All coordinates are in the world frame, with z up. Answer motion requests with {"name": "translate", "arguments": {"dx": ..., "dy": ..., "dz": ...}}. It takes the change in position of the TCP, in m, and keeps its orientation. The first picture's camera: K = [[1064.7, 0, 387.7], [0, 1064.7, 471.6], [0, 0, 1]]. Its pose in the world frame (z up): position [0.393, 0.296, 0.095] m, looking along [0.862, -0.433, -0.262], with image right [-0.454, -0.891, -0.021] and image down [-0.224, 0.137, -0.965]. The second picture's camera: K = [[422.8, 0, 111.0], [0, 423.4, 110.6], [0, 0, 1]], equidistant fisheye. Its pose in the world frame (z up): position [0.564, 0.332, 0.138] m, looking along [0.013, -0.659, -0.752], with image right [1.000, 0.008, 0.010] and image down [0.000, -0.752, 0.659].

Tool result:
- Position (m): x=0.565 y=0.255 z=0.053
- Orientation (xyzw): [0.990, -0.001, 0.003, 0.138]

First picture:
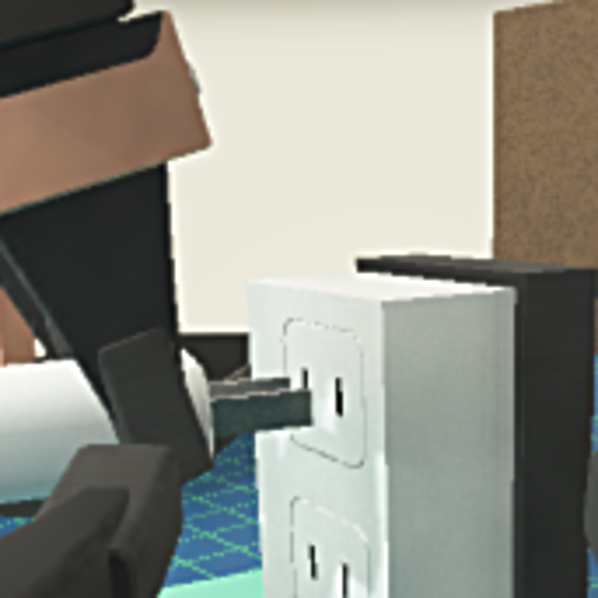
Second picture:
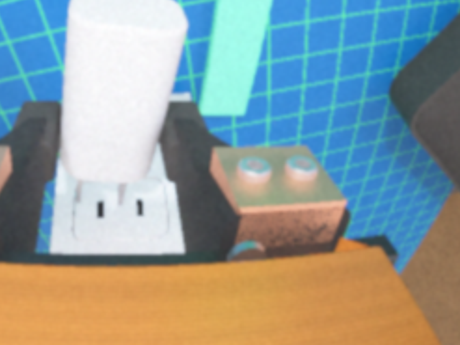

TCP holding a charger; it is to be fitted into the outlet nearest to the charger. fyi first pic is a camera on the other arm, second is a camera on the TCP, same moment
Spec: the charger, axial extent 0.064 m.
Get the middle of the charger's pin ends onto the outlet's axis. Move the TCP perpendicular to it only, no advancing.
{"name": "translate", "arguments": {"dx": 0.006, "dy": 0.001, "dz": 0.000}}
